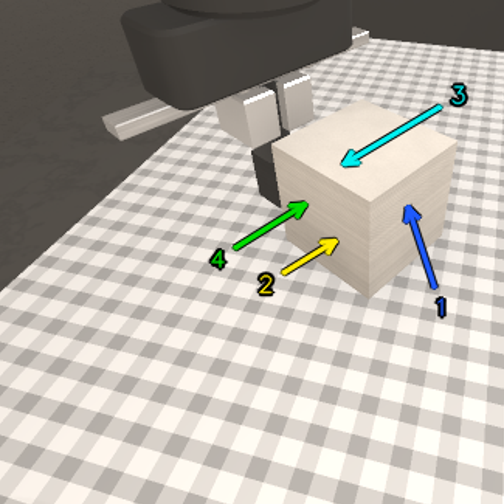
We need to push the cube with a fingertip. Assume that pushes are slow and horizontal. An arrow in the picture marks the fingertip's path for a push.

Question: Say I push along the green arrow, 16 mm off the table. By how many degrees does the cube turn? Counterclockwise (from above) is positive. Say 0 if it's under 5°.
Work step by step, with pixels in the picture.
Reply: The push goes from [235, 247] to [304, 204].
In the picture, it goes mostly right.
The center of mass is at [365, 194]. Projected to the push's height, it's at [365, 214].
The push's line passes above the center of mass.
Pushing right, above the center of mass, turns it clockwise.
Answer: -27
